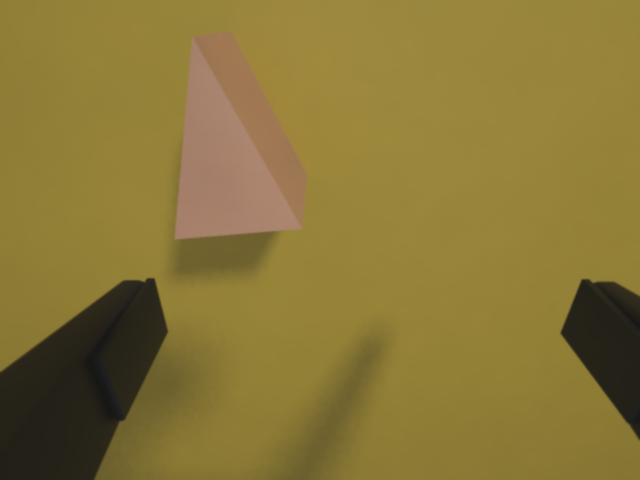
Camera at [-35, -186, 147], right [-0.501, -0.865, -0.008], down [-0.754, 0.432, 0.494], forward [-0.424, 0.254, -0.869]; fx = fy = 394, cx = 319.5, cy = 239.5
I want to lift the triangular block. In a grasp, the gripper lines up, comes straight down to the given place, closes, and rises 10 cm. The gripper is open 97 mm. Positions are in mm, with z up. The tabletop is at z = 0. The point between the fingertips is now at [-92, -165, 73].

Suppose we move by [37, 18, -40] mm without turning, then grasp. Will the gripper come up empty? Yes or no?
No

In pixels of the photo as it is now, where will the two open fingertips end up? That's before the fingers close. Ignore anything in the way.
[80, 158] and [404, 158]

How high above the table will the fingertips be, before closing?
33 mm
